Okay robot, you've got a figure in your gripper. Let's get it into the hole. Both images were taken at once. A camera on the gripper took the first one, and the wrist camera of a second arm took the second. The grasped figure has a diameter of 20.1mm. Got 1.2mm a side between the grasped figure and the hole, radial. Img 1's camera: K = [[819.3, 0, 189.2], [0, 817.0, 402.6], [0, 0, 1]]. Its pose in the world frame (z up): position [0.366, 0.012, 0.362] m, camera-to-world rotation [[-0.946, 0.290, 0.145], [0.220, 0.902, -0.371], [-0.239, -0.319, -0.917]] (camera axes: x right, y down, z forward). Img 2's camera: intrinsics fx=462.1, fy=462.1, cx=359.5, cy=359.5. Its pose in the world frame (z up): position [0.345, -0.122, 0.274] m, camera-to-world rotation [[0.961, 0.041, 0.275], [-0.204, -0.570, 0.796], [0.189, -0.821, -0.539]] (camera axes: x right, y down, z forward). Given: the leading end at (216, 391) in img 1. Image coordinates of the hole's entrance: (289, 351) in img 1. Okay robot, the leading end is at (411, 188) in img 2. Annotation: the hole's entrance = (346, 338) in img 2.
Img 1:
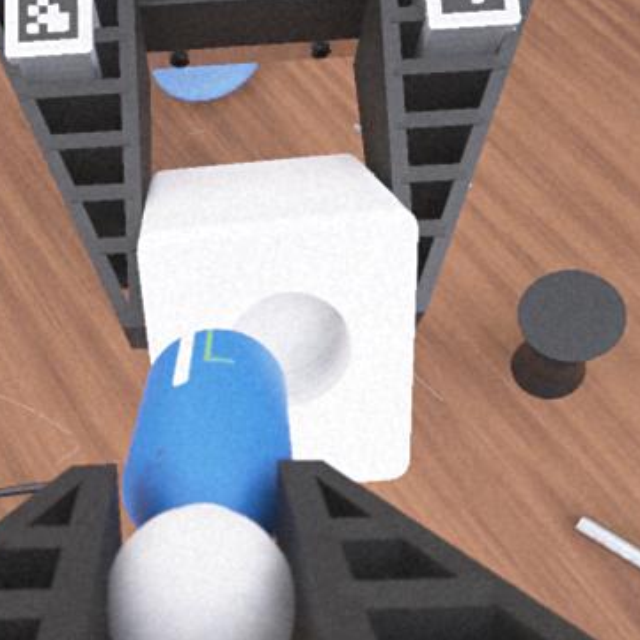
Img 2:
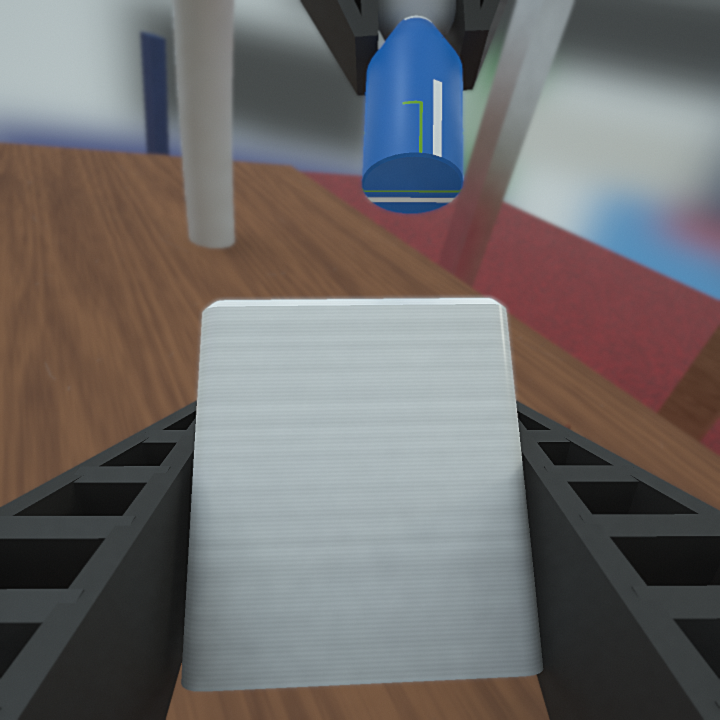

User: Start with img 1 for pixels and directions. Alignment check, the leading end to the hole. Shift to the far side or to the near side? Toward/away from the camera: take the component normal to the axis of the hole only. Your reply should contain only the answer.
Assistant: Far side
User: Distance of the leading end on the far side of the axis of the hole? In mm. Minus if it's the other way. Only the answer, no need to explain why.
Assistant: -8.9
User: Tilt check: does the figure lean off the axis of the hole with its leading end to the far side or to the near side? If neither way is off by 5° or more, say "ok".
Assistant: ok
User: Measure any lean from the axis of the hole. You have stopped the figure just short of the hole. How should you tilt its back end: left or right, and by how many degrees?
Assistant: Right, 4°
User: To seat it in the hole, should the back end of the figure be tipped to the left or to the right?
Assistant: right
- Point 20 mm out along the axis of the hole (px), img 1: (303, 402)
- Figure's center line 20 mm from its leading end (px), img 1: (210, 464)
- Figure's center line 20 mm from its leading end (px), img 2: (413, 102)
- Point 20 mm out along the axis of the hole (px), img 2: (344, 246)
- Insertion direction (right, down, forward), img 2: [0.03, 0.97, -0.23]
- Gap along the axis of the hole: 28.6 mm
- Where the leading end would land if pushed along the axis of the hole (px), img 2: (419, 326)
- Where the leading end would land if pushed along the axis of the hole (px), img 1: (210, 318)
